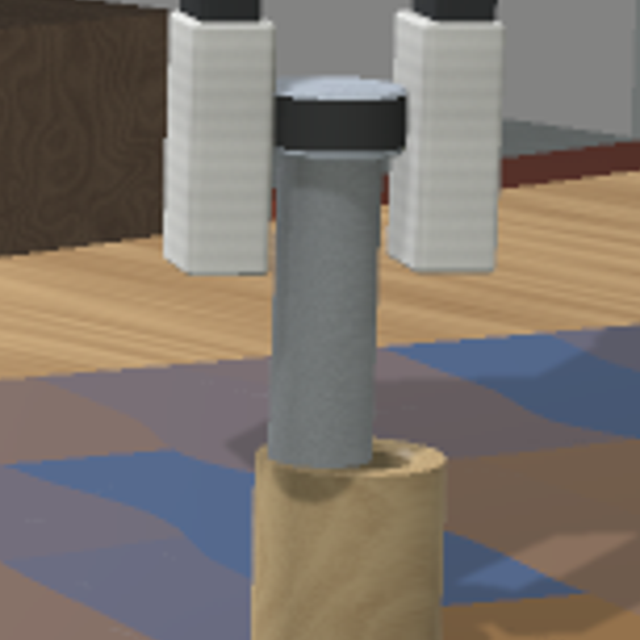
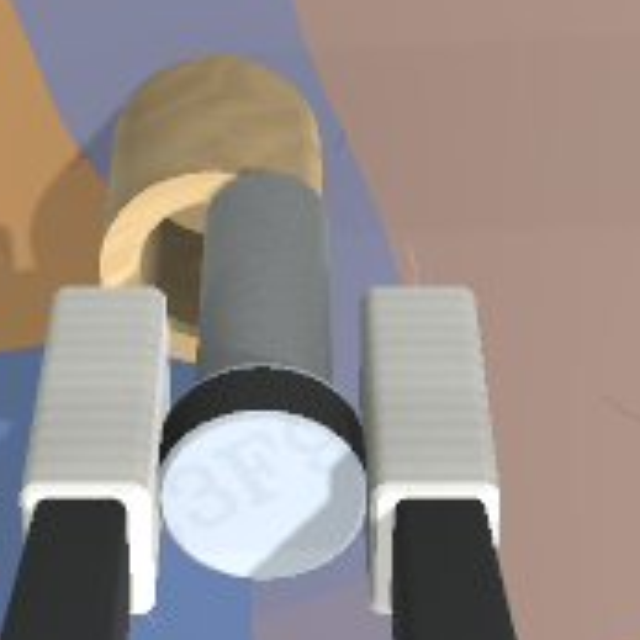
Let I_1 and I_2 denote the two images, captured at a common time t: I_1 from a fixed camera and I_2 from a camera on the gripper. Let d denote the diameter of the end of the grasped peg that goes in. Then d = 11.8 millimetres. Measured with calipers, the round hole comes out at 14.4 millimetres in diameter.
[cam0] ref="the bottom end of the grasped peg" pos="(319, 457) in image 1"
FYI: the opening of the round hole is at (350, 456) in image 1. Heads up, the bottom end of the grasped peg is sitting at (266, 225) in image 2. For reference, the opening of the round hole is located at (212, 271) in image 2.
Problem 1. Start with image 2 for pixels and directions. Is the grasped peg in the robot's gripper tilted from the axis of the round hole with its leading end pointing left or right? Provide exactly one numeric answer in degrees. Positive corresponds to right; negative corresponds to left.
1
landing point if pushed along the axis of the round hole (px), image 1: (319, 468)
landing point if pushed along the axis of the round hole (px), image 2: (266, 218)
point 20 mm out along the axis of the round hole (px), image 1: (354, 284)
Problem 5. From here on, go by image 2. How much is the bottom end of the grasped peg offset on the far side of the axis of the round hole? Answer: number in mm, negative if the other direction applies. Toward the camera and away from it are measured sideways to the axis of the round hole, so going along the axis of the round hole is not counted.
-6.1
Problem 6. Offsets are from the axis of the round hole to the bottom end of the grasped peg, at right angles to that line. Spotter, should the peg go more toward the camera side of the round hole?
No
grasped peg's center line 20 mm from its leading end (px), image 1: (325, 282)
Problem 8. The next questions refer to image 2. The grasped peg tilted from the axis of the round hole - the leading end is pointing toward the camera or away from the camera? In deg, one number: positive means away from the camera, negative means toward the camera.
0
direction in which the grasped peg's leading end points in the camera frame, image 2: [0.00, -0.59, 0.81]
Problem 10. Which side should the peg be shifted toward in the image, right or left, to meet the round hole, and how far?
Left, 5.1 mm
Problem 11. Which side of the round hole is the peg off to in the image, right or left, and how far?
Right, 5.1 mm
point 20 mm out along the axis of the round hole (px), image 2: (208, 390)
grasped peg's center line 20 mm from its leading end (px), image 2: (264, 342)
